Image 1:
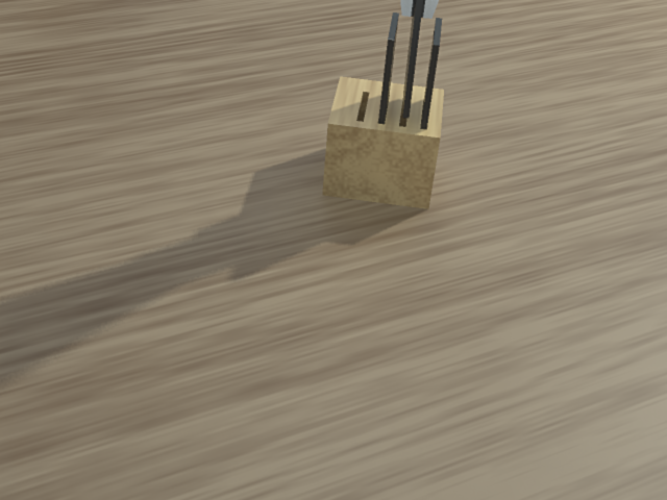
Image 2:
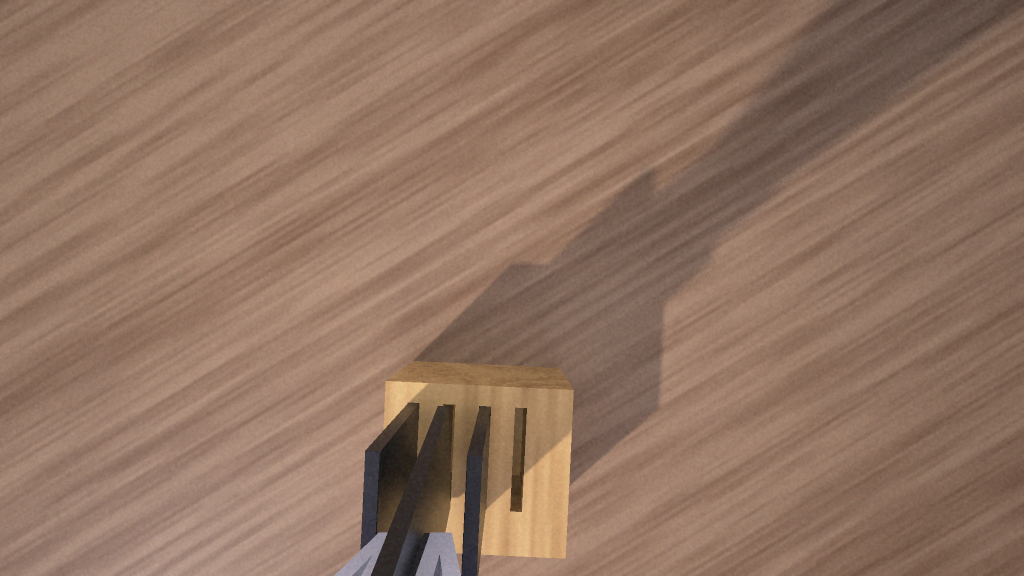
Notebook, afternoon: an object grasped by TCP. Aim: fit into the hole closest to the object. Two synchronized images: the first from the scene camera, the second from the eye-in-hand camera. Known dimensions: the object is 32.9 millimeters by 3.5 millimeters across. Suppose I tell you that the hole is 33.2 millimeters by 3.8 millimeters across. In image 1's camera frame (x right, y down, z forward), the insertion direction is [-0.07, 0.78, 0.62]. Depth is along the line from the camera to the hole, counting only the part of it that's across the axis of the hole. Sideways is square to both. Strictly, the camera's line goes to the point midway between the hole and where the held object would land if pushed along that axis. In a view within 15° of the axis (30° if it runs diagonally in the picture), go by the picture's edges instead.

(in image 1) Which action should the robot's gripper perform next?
Tilt the object's back end 6.0 degrees toward the camera, pivoting on its tip. Roll it 2.8 degrees clockwise, as seen from its back end. Move the object 1.1 mm away from the camera. Then slide it straight in.
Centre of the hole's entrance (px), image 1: (404, 111)
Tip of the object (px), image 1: (406, 105)
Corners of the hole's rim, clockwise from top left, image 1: (403, 96), (410, 97), (406, 127), (398, 126)
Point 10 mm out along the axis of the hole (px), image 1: (406, 95)
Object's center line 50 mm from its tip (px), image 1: (416, 16)
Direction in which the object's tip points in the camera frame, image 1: [-0.07, 0.85, 0.53]
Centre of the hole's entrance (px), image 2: (446, 456)
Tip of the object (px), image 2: (444, 457)
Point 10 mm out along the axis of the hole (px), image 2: (442, 467)
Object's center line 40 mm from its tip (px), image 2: (424, 529)
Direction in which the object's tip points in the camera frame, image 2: [-0.01, -0.11, 0.99]
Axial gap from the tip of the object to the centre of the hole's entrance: 4.1 mm
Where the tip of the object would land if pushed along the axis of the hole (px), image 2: (445, 452)
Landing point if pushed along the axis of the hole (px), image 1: (405, 112)

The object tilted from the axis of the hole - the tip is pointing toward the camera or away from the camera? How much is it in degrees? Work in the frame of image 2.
Toward, 5.4 degrees
